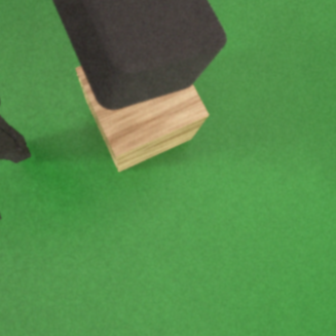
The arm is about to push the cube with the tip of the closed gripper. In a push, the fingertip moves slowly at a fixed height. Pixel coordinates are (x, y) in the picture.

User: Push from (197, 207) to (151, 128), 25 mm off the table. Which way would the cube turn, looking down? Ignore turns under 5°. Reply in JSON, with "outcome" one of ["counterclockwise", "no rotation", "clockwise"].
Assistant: {"outcome": "no rotation"}
